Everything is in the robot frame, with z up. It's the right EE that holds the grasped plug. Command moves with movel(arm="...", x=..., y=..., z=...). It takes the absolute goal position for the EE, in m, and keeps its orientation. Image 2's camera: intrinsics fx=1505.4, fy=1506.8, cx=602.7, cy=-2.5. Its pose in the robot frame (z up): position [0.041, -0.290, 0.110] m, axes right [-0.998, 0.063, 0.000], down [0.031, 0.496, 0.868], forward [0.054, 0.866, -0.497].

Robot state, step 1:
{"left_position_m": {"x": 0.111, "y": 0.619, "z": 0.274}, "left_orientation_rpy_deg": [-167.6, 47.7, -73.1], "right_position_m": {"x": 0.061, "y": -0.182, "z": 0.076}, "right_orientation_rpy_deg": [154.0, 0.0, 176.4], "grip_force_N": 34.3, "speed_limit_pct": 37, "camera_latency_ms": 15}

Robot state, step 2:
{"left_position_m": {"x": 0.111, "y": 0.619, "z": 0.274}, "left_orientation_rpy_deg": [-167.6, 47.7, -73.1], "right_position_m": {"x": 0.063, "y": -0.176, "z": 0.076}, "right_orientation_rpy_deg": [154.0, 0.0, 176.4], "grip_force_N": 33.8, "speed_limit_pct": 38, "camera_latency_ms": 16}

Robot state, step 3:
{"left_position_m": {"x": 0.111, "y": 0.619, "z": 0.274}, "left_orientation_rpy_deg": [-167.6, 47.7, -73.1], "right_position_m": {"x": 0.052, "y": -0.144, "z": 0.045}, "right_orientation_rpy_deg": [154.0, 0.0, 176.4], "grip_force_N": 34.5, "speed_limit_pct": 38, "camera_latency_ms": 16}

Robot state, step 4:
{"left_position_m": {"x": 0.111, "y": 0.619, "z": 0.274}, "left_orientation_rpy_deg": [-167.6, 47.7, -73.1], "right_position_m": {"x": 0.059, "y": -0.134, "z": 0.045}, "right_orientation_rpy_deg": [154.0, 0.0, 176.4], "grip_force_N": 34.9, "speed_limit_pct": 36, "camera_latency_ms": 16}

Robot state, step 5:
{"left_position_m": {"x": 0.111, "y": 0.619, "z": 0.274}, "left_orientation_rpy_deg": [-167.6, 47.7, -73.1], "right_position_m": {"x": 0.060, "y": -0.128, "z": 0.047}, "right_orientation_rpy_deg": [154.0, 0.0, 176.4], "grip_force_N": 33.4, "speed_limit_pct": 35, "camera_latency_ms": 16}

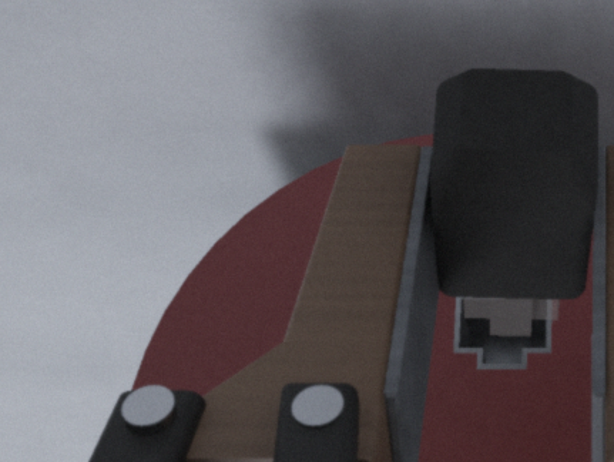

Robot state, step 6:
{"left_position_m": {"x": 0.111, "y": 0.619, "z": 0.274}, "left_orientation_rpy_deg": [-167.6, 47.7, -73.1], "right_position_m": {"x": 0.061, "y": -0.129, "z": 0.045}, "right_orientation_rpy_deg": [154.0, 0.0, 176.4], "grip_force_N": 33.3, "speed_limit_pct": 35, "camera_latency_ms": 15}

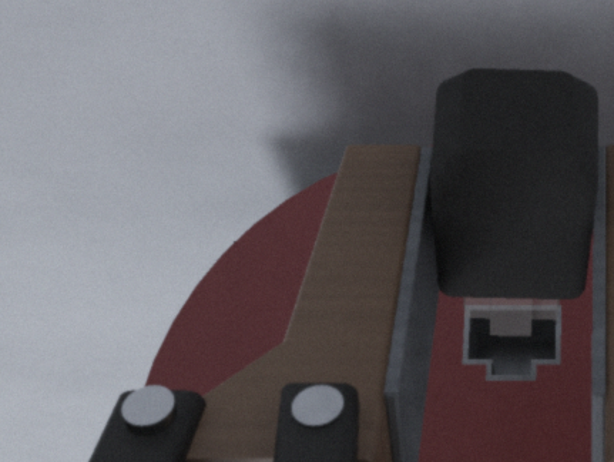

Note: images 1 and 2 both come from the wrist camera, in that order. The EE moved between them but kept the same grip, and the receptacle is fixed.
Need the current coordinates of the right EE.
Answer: {"x": 0.061, "y": -0.129, "z": 0.045}

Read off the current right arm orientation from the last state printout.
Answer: [154.0, 0.0, 176.4]
